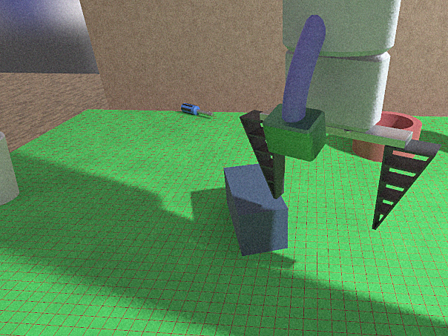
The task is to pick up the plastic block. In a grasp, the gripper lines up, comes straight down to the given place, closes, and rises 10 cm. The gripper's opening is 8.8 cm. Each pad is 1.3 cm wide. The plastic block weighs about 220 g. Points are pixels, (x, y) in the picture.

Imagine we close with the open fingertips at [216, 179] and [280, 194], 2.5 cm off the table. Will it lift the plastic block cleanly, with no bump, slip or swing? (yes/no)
no
